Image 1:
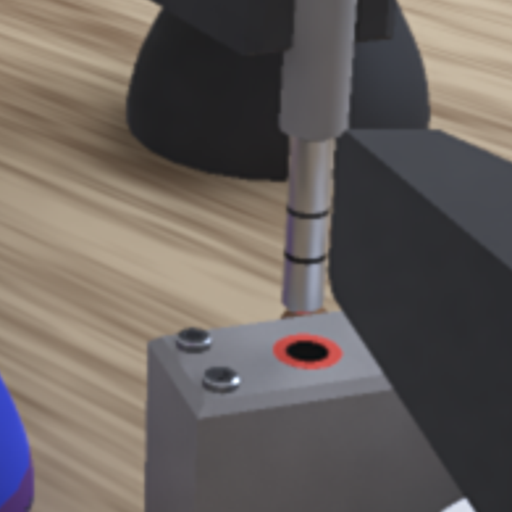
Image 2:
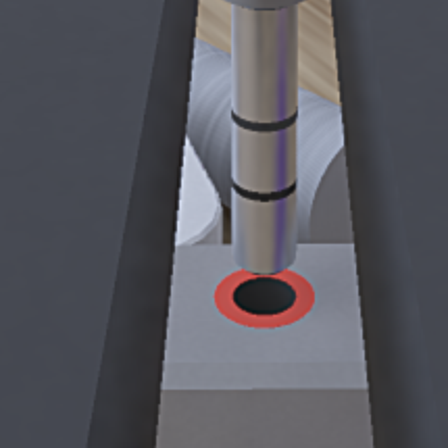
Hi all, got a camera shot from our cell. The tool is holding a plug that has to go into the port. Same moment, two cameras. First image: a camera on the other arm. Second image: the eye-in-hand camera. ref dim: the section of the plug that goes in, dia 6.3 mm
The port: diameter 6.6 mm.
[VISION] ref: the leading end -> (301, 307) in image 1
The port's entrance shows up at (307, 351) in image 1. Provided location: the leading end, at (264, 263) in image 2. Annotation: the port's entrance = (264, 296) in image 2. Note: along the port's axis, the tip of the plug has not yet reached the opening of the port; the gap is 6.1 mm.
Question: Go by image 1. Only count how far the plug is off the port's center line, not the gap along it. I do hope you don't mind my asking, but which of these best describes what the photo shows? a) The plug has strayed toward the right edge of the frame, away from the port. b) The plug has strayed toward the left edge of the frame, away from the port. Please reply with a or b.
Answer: b

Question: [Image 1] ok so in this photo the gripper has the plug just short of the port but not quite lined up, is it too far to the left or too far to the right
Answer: too far to the left

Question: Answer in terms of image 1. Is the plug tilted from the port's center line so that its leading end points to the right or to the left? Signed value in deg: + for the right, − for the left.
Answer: 0

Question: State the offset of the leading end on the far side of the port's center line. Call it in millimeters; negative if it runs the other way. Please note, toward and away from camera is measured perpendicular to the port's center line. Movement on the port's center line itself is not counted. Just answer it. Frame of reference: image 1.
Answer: 2.8

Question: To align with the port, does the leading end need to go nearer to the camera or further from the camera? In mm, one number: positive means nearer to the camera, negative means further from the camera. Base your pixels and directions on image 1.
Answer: 2.8

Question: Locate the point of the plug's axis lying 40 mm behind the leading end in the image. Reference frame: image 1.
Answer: (317, 62)

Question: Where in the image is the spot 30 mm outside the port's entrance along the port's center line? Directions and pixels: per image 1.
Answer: (319, 173)

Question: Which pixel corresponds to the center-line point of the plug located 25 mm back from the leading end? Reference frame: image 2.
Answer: (264, 35)

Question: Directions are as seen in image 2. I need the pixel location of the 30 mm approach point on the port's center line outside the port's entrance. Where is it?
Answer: (264, 31)

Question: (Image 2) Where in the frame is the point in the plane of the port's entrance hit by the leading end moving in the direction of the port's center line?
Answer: (264, 315)

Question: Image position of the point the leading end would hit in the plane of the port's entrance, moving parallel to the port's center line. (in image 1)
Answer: (299, 341)
